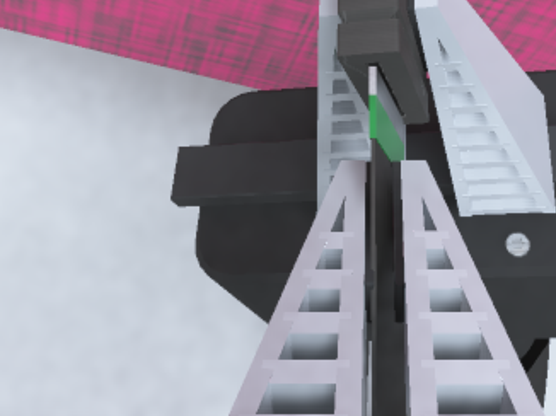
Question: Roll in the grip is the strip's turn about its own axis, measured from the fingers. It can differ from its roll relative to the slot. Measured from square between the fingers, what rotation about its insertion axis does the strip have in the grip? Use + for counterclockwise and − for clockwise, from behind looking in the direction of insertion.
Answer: 10°
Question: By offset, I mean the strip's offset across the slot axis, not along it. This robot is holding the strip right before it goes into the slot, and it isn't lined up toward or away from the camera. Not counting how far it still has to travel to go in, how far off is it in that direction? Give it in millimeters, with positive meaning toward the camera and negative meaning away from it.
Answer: +6 mm
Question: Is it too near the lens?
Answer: Yes
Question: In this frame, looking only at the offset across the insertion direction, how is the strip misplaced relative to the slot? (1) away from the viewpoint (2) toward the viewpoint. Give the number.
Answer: 2
